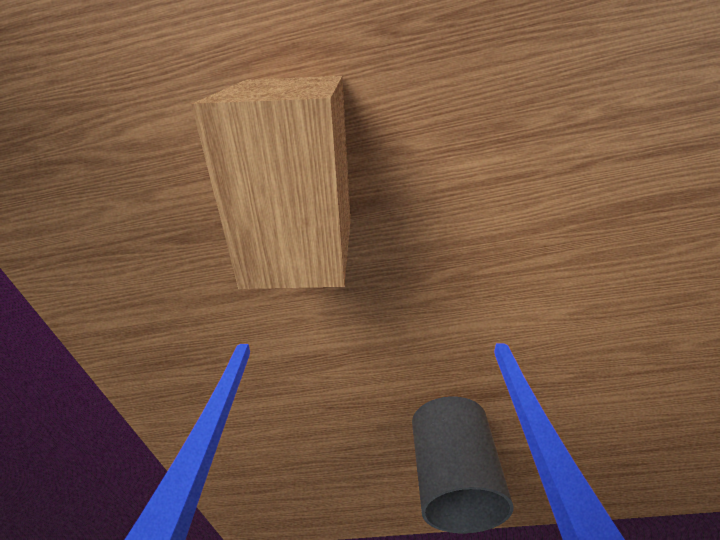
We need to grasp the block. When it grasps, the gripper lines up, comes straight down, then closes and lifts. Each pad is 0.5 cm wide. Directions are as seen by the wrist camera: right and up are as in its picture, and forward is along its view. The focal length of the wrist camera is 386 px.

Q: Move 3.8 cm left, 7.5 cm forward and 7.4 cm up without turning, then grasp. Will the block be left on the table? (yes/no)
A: no
